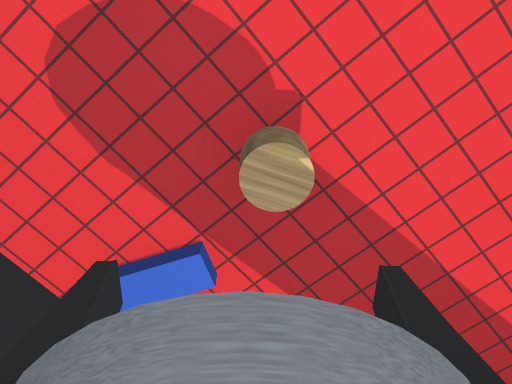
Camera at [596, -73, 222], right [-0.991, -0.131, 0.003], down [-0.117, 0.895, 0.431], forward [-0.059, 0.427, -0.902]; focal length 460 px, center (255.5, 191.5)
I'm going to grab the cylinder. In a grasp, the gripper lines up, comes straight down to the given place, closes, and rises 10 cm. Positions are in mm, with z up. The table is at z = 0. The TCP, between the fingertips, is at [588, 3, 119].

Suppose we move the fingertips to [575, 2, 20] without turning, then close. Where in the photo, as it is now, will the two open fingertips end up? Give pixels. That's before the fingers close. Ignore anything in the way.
[202, 152] and [351, 155]

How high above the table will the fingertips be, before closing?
20 mm

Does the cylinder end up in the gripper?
Yes.
